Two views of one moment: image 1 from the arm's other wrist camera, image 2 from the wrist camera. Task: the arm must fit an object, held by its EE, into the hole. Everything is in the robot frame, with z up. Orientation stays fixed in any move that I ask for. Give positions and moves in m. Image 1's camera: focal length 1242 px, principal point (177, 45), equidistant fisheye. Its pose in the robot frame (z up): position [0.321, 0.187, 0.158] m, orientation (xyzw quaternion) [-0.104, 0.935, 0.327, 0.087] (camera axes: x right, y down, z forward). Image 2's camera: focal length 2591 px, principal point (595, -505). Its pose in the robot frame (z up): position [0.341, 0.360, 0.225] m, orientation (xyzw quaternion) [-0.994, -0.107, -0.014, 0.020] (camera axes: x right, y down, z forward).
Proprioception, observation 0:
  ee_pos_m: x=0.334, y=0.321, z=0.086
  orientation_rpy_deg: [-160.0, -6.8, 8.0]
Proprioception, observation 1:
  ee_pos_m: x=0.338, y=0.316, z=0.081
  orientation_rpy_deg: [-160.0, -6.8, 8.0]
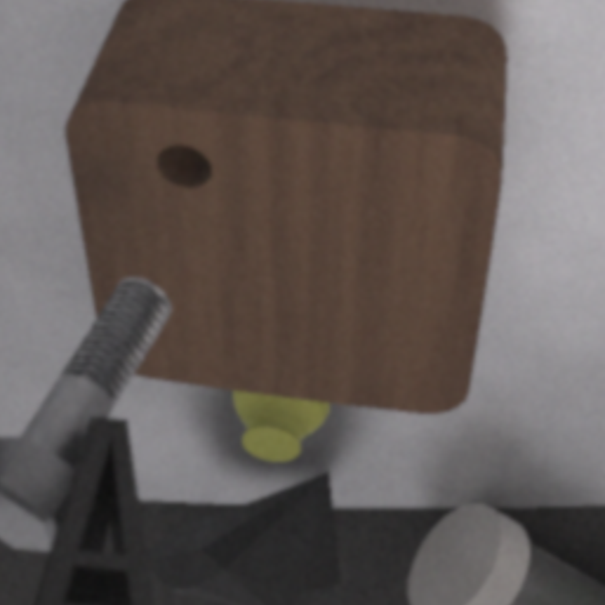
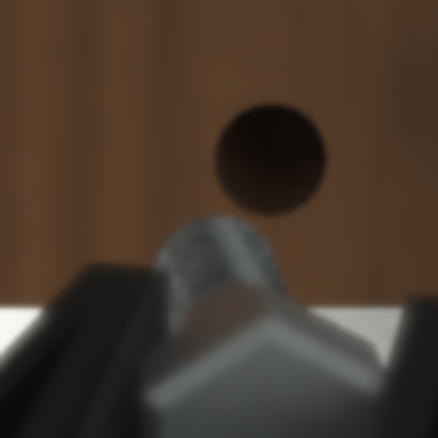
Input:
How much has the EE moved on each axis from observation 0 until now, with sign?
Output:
x=0.004, y=-0.005, z=-0.005
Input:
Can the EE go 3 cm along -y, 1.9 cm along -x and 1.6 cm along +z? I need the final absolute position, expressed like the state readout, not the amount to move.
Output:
x=0.319, y=0.286, z=0.097
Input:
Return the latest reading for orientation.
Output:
[-160.0, -6.8, 8.0]
